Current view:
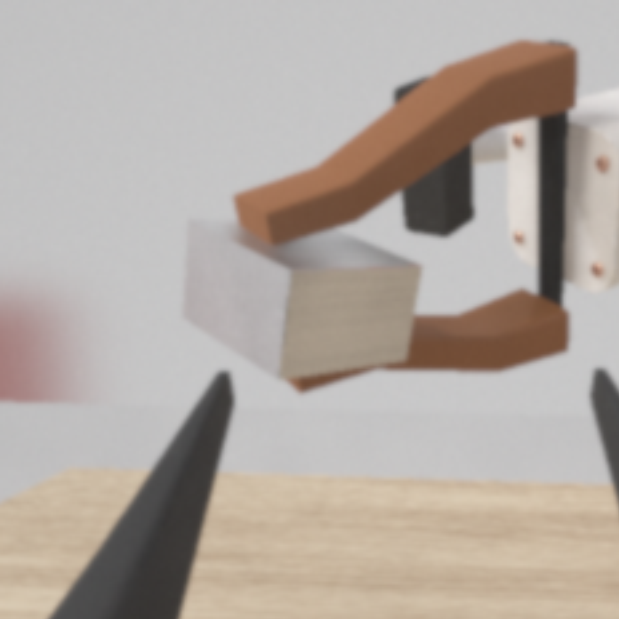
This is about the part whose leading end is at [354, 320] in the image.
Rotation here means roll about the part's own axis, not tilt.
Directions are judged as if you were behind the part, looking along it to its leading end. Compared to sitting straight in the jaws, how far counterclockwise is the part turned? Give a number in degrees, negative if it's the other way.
18
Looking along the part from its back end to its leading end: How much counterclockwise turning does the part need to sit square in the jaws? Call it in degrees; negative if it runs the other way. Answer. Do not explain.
-18
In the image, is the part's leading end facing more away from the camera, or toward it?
Toward
